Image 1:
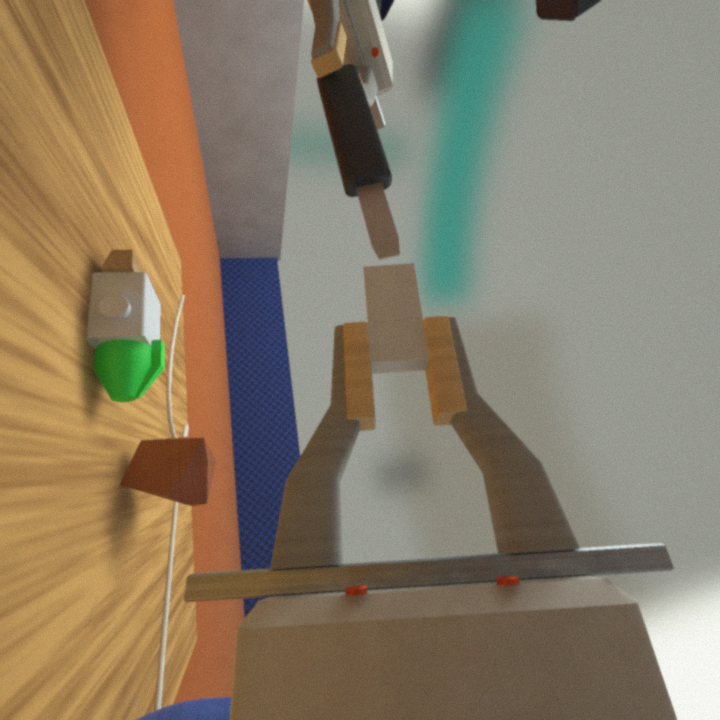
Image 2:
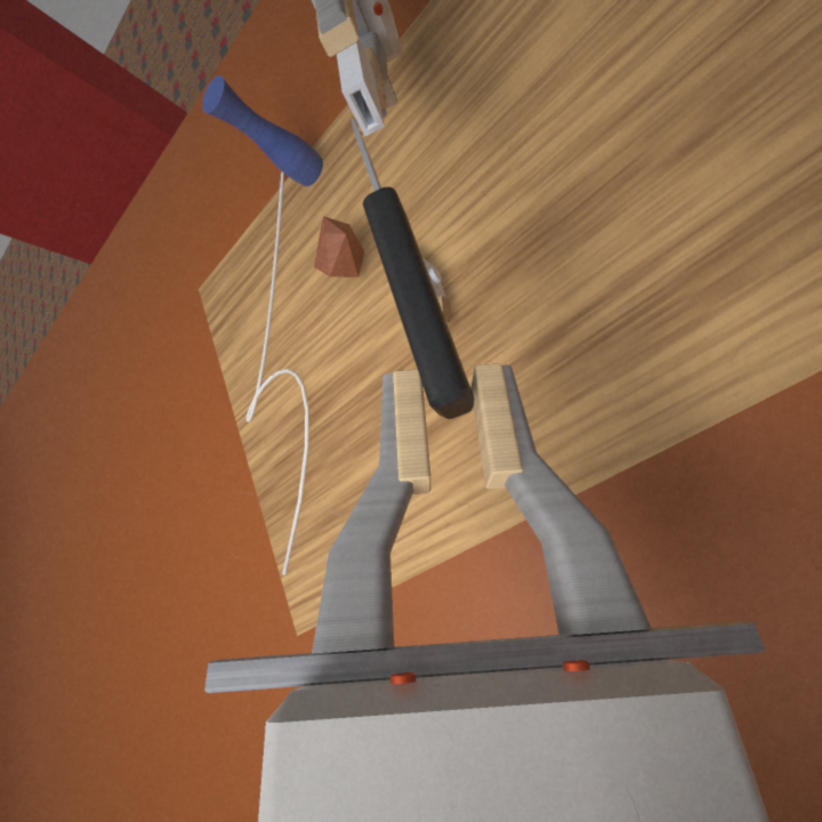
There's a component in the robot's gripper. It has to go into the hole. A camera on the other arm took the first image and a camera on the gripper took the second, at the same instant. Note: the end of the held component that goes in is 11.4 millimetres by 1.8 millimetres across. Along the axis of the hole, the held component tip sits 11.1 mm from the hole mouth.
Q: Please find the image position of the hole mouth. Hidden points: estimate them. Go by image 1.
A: [388, 273]
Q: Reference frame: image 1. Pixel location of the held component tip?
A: [389, 257]
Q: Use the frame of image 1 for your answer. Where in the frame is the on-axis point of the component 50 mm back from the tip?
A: [363, 168]
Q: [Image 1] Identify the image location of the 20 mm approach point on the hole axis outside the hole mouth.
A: [383, 234]
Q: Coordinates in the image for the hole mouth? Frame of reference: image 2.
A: [364, 110]
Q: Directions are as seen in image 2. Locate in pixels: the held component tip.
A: [356, 128]
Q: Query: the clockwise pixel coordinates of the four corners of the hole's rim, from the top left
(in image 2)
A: [352, 95], [360, 91], [375, 123], [367, 127]
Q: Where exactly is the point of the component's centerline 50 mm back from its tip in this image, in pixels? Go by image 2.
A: [393, 233]
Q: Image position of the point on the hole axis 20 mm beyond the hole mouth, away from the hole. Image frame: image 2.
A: [370, 143]
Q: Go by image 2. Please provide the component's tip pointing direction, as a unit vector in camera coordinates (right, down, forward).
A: [-0.29, -0.91, 0.30]
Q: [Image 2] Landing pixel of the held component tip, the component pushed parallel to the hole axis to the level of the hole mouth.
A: [353, 110]
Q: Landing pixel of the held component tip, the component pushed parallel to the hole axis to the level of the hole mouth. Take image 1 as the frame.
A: [392, 279]
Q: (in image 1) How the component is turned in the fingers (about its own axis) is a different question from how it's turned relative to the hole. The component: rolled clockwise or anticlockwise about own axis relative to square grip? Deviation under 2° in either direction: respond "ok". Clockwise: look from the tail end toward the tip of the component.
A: Anticlockwise
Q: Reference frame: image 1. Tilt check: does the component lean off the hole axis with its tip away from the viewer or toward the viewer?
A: Away
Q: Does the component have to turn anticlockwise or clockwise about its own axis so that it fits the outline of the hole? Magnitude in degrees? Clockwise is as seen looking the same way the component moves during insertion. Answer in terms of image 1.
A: Anticlockwise, 4°
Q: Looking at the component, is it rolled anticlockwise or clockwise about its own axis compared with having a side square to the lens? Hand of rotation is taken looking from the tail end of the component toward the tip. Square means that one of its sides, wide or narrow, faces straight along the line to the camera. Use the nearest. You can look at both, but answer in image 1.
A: Anticlockwise
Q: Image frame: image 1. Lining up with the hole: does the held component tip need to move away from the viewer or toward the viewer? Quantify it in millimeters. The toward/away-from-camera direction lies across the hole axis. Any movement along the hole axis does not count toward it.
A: Toward, 4 mm
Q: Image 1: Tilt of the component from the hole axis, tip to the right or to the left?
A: Right
